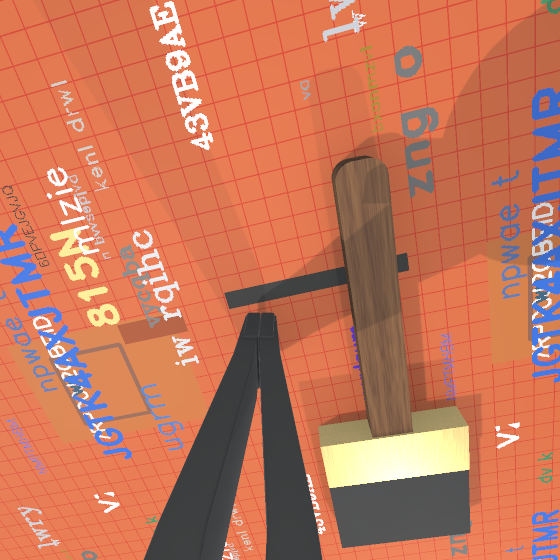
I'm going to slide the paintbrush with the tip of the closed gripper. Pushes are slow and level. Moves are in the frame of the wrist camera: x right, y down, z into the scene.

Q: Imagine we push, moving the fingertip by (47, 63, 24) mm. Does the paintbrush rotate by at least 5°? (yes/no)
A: yes

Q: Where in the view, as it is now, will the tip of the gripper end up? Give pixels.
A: (362, 460)

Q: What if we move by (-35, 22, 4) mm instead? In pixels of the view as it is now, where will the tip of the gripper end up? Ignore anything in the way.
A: (179, 386)
